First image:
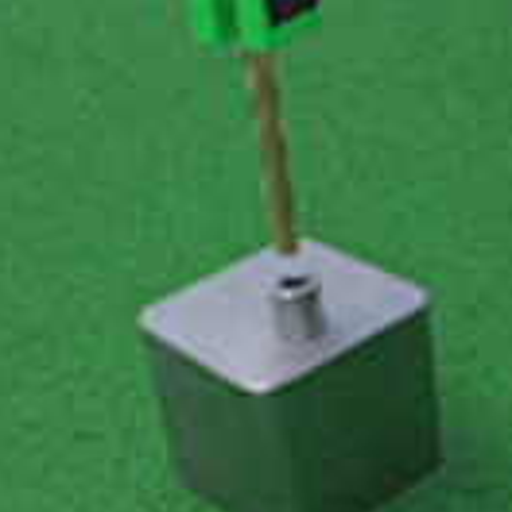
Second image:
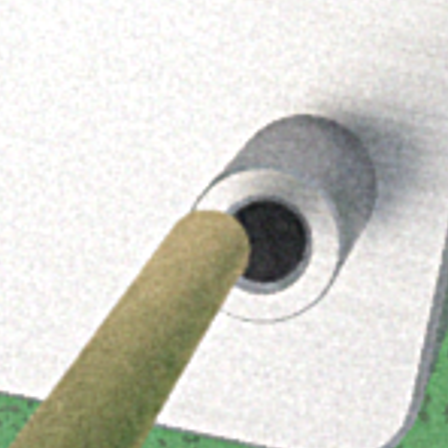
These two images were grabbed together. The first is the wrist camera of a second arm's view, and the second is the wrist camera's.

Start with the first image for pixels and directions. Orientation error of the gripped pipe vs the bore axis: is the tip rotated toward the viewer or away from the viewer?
away

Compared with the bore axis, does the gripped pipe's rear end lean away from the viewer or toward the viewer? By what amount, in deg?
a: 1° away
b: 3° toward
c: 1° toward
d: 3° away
b

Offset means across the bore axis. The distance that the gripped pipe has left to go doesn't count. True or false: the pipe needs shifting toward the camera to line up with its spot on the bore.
True

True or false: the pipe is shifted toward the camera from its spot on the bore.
False
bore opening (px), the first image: (292, 280)
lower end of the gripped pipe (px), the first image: (286, 249)
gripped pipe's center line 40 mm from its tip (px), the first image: (264, 95)
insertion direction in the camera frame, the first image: [0.11, 0.84, 0.53]
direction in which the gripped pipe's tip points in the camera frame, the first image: [0.09, 0.82, 0.56]
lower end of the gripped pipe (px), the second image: (206, 249)
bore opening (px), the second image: (262, 245)
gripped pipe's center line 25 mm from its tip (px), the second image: (99, 413)
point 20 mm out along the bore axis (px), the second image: (185, 352)
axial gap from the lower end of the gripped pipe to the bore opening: 6.9 mm
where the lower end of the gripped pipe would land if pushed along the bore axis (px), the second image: (232, 218)
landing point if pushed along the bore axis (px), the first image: (290, 274)

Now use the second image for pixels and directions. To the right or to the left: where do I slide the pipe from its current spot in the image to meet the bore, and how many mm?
To the right, 2.4 mm

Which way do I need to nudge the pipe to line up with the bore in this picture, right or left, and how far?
Right, 2.4 mm
